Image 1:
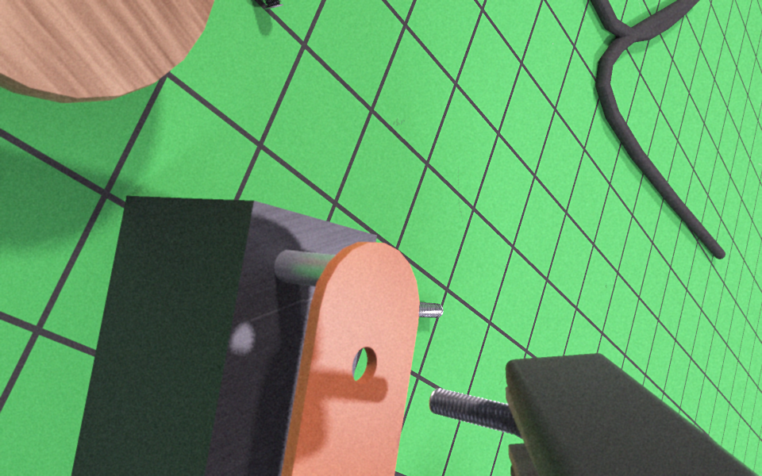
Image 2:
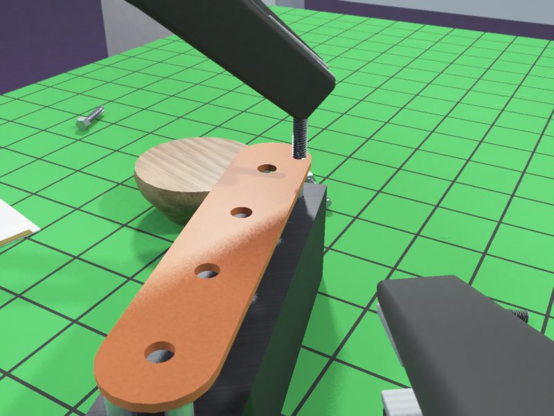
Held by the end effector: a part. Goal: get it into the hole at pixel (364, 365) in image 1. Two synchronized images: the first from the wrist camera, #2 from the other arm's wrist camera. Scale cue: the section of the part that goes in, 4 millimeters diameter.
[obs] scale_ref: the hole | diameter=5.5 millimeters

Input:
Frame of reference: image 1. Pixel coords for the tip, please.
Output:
(436, 400)
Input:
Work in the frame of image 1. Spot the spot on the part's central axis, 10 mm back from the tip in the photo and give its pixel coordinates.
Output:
(492, 414)
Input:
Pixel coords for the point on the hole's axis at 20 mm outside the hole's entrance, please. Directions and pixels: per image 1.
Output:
(479, 391)
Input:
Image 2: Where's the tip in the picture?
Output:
(299, 156)
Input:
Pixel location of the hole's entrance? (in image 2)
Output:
(267, 168)
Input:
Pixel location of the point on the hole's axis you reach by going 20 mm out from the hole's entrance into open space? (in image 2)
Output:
(266, 101)
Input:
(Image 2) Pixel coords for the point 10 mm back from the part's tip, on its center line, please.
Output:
(300, 122)
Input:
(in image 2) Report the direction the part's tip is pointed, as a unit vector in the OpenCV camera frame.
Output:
[0.00, 0.87, 0.49]
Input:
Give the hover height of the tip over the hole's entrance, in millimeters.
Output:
6.5 mm
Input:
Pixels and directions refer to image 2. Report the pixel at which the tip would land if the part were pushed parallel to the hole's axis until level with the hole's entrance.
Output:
(299, 178)
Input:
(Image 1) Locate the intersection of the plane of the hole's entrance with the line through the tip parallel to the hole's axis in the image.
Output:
(402, 392)
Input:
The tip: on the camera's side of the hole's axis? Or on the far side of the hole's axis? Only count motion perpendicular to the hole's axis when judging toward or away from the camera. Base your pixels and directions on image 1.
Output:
far side
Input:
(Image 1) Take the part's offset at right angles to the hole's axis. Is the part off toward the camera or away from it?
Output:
away
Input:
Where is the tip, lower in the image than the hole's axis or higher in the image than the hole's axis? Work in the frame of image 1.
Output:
lower
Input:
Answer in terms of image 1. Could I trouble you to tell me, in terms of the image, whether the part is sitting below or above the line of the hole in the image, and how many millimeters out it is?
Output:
Below, 2.6 mm
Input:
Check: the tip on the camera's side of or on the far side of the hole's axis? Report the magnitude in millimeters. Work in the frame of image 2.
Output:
camera's side, 5.9 mm
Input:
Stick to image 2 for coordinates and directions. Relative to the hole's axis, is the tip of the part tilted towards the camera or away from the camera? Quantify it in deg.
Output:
0.0 deg
